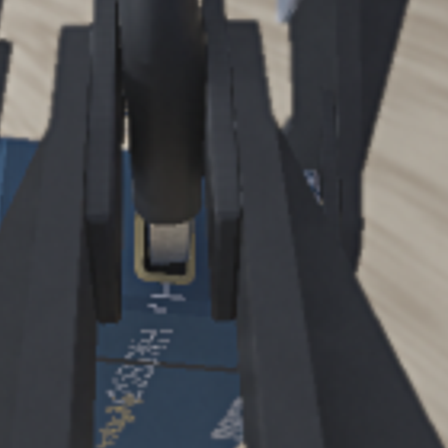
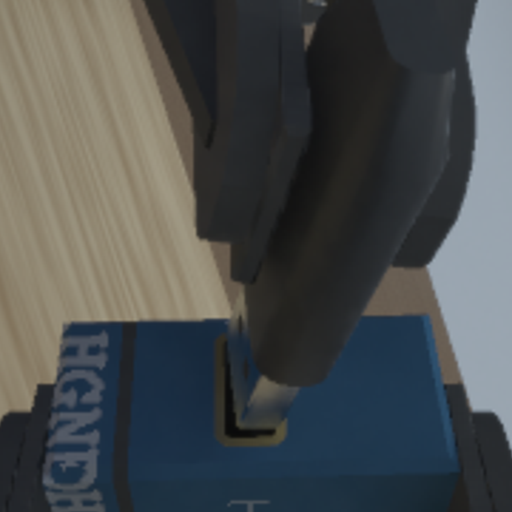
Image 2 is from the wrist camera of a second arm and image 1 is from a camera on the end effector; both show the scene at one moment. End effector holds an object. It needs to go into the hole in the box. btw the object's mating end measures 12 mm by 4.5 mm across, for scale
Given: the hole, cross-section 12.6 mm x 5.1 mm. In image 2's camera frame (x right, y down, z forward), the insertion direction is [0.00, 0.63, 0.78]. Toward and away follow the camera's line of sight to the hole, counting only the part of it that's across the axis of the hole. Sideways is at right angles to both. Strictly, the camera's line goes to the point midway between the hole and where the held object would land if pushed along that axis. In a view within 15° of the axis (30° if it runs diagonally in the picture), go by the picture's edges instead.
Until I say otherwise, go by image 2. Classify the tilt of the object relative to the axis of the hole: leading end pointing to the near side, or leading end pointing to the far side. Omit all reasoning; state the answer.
far side

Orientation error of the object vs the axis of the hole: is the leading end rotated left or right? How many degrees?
left, 13.3 deg

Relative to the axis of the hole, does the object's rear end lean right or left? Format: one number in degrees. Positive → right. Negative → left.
13.3

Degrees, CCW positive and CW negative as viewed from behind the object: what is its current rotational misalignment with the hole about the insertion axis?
5.2°

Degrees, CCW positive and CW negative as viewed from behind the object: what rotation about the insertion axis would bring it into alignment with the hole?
-5.2°

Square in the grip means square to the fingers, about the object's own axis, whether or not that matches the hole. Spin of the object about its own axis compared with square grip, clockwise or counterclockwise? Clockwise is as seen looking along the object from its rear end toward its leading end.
counterclockwise
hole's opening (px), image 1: (164, 223)
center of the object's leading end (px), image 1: (164, 217)
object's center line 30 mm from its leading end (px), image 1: (159, 49)
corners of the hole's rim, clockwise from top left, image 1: (143, 174), (184, 178), (186, 276), (142, 272)
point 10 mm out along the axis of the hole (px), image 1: (183, 181)
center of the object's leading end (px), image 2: (251, 378)
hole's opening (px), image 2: (248, 386)
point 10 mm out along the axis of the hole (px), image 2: (248, 325)
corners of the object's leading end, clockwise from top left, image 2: (225, 329), (266, 331), (280, 429), (236, 429)
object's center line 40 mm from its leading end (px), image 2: (387, 67)
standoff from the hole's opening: 1.4 mm
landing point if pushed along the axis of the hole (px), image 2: (251, 386)
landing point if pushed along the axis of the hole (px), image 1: (162, 223)
